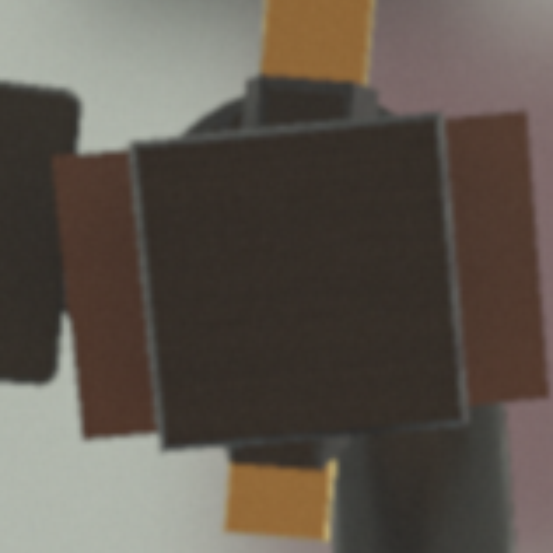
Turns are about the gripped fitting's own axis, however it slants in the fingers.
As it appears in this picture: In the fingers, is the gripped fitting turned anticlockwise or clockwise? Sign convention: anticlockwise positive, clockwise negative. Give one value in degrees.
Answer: 10
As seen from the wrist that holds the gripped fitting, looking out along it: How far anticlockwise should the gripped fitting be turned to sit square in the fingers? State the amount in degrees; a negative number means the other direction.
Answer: 10
